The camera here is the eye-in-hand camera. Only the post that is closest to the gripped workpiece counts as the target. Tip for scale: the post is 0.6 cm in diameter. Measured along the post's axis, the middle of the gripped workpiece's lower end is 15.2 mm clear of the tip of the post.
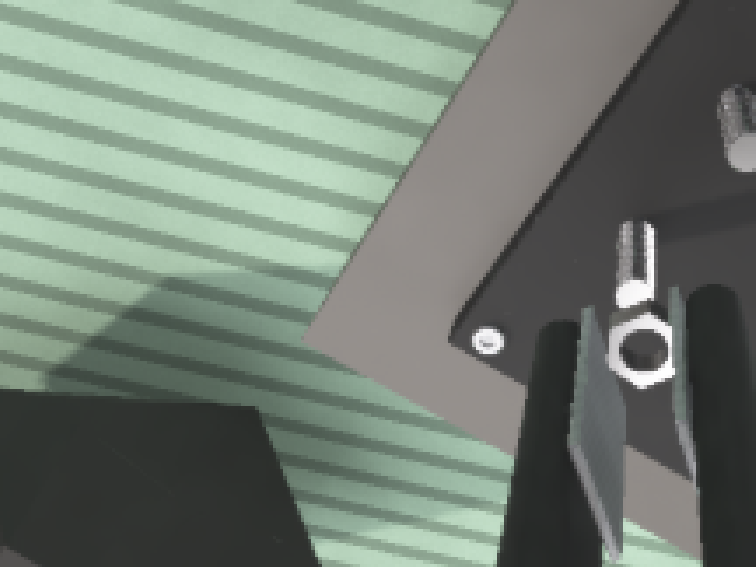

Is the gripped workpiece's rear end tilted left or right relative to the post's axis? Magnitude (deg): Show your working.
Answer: Leading end at [645, 333]
10 mm back along its center line: [644, 368]
If it were straight, that would be at [645, 372]
The difference has a component of 1.1 px left
At about 7.84 px/mm, that's 1.1 / 7.84 = 0.1 mm
Its rear end leans asin(0.1 / 10) = 1° that way, so its leading end points right
Answer: 1° left

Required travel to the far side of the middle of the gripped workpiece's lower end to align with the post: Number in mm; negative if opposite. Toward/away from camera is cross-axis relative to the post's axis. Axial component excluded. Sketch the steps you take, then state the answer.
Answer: Leading end at [645, 333], post at [634, 296]
Gap along the axis ≈ 15.2 mm
Pushed straight on, it lands at [645, 282]
Its miss has a component of 13.9 px to the near side
Scale that way ≈ 5.95 px/mm
Offset = 13.9 / 5.95 = 2.3 mm
Answer: 2.3

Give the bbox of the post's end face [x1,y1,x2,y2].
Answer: [615, 278, 654, 313]

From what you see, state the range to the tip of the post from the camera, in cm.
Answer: 15.9 cm

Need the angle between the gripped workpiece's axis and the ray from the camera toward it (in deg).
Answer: 27
